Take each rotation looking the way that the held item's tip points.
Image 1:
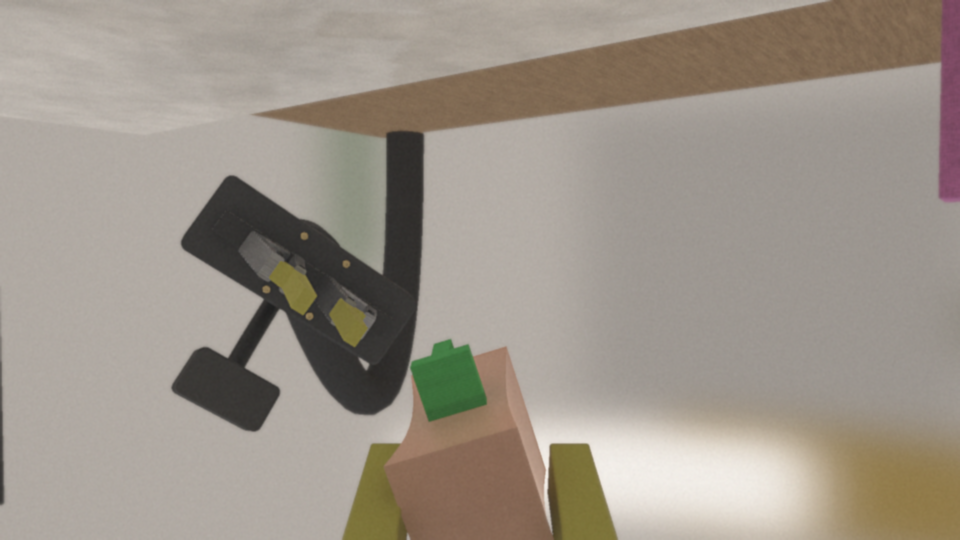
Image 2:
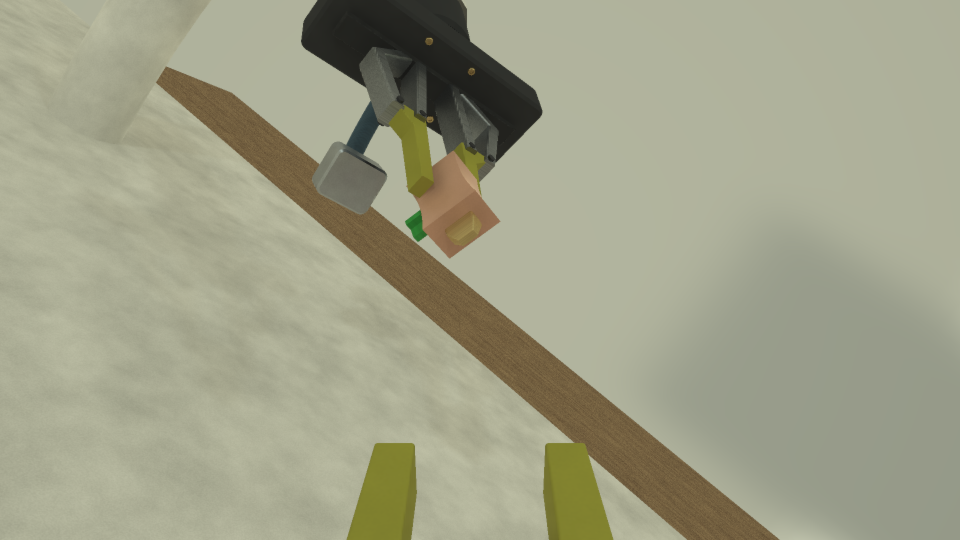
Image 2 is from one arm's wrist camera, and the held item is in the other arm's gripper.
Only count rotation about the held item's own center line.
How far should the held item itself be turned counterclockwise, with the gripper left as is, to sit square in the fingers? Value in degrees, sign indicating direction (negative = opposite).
-18
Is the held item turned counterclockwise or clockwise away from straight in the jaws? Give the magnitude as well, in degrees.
18 degrees counterclockwise
